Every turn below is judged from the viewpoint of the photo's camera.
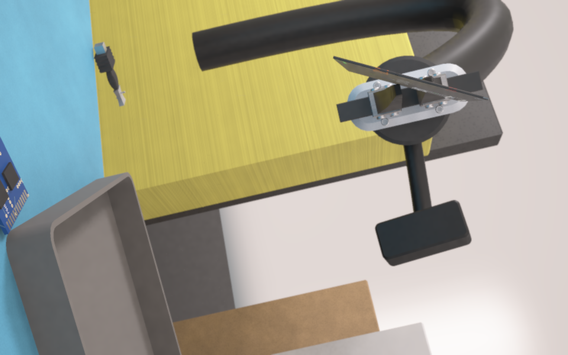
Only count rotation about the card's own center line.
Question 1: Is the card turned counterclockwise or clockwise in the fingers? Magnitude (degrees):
clockwise, 29 degrees
